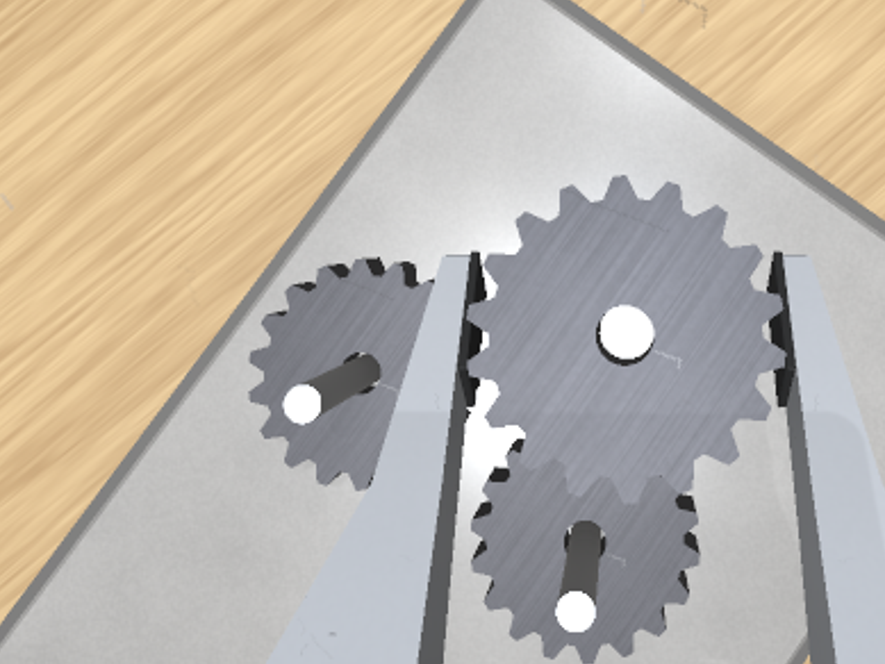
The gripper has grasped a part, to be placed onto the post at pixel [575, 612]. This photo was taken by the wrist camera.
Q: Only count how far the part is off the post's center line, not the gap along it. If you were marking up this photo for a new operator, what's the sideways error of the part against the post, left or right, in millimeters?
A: Right, 6.8 mm

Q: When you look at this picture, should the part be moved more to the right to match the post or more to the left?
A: left

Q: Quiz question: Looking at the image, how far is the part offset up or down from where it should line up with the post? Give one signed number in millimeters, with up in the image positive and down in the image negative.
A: +37.5 mm

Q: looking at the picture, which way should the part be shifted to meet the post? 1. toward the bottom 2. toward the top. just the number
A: 1

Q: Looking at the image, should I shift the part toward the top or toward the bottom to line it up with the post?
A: Shift it toward the bottom of the image.

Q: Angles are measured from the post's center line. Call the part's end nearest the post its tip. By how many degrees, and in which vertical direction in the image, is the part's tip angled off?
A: 2° down

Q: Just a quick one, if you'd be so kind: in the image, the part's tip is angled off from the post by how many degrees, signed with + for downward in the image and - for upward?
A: +2°
